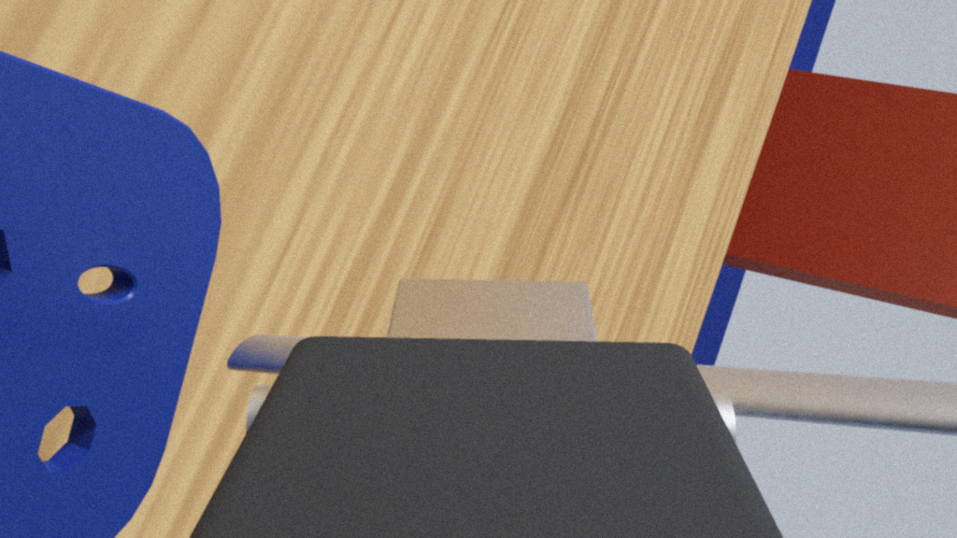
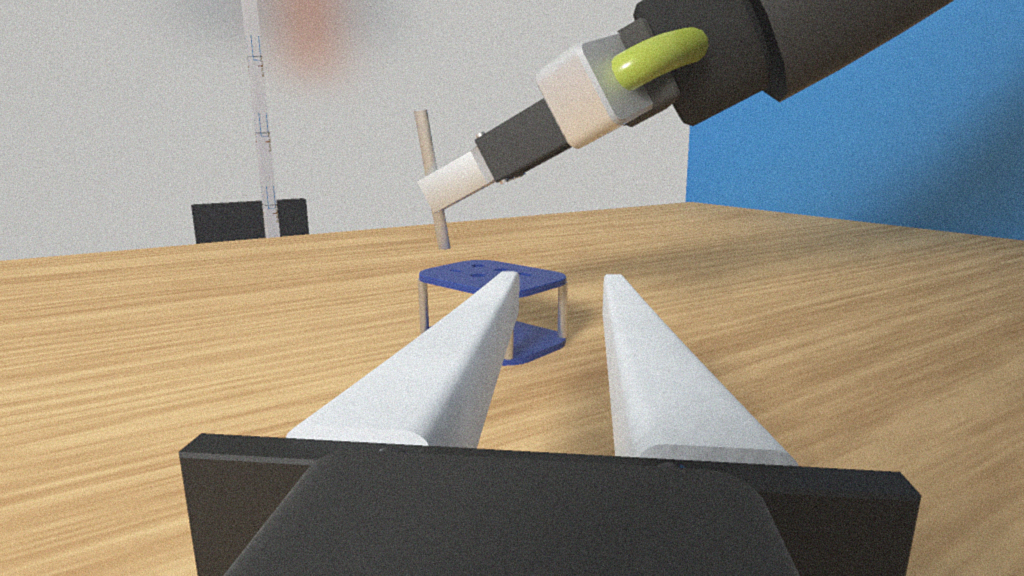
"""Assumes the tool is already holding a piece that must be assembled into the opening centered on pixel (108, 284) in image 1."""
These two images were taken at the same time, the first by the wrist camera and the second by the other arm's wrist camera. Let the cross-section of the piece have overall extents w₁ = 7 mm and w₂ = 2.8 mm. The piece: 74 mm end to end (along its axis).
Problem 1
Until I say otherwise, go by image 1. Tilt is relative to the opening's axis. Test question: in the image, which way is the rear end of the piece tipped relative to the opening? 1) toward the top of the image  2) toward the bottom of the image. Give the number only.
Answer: 1
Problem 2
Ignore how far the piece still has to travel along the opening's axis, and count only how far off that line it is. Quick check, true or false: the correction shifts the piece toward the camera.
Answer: True
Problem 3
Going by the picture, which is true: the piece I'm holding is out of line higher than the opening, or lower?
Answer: lower
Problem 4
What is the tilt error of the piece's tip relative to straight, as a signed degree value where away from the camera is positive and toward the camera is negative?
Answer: +3.4°
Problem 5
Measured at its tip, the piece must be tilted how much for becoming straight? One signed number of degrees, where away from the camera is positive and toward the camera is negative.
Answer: -3.4°
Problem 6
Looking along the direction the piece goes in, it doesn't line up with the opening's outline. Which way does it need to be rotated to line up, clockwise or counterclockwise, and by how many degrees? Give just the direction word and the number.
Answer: clockwise 30.8
